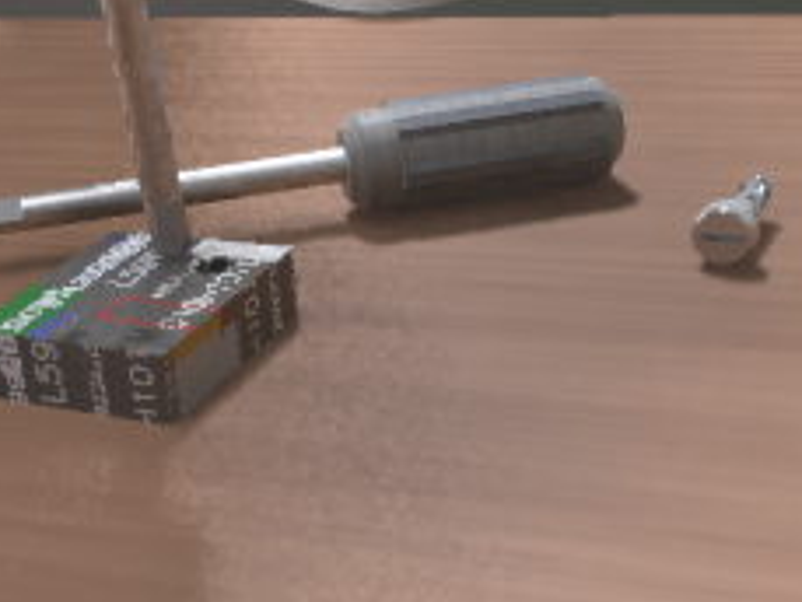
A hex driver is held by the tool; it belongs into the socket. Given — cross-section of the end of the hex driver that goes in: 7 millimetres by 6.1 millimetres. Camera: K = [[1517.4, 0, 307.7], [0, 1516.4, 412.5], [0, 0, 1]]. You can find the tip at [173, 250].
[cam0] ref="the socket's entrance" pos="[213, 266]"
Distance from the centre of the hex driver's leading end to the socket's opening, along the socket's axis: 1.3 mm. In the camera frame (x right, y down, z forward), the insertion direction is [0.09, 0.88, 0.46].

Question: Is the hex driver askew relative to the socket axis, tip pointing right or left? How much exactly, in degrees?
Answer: right, 3°
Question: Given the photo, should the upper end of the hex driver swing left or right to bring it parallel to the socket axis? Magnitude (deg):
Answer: right, 3°
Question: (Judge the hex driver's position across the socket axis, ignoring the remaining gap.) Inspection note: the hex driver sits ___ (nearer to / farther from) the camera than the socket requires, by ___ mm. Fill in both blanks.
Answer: Farther from, 6 mm
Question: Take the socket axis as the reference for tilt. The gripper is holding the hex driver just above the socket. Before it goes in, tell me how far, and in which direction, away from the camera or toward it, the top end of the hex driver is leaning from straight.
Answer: 4 degrees, toward the camera
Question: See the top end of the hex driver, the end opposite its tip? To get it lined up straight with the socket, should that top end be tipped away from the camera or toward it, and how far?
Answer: Away from the camera, 4 degrees.
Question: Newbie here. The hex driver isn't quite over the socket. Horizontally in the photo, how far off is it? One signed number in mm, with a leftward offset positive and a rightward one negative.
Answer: +6 mm
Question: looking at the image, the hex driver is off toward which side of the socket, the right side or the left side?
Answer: the left side
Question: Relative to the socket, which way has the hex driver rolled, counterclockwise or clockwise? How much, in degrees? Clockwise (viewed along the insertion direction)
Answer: Hard to tell from this view: probably between 4° clockwise and 38° counterclockwise. A closer look or another angle would help.
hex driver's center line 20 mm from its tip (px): [151, 145]
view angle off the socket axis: 68°
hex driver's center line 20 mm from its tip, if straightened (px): [158, 141]
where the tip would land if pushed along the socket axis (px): [174, 257]
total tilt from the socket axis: 5°
